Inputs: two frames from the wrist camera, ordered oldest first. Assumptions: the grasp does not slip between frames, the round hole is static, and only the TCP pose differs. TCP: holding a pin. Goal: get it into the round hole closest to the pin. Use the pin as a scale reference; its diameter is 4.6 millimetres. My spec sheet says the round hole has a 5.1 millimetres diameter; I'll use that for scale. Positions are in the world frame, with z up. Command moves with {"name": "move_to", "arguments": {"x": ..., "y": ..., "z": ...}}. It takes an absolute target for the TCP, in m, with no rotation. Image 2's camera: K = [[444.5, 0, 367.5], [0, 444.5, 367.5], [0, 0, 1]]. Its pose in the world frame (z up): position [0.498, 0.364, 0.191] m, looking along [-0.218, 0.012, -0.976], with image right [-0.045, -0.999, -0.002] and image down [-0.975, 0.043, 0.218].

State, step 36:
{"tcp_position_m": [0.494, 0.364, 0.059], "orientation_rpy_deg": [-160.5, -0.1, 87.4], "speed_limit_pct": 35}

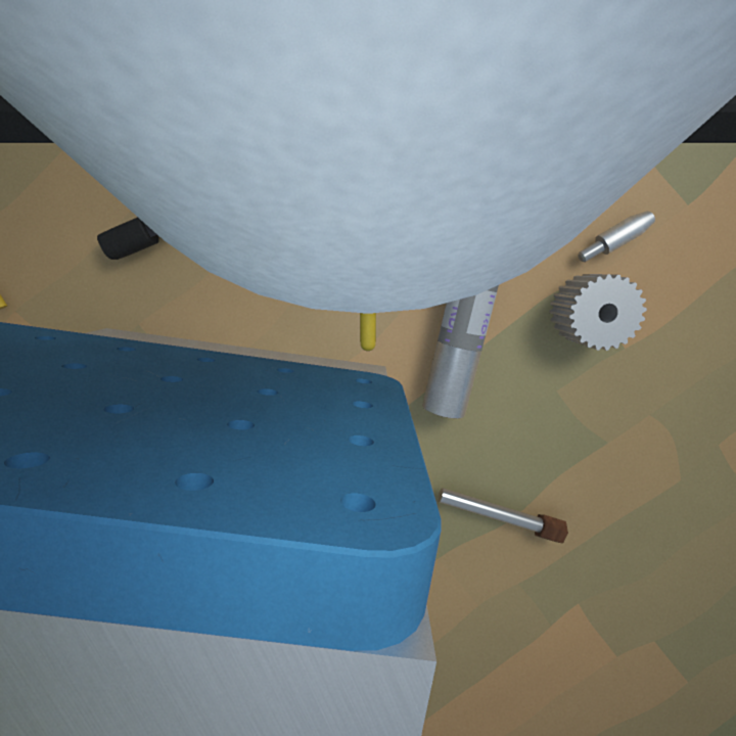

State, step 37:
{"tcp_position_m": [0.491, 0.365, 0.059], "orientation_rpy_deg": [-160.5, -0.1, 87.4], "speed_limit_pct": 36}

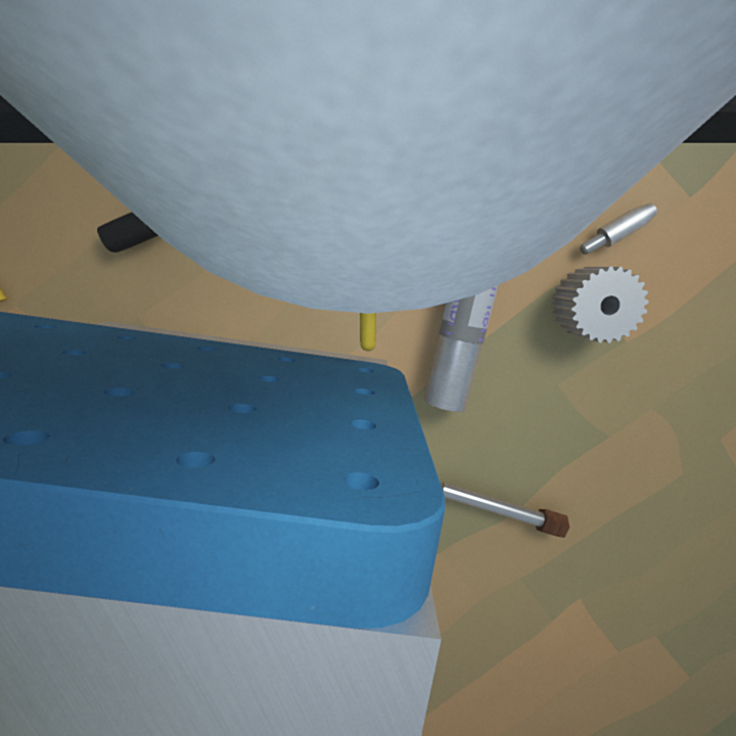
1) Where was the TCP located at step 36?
[0.494, 0.364, 0.059]
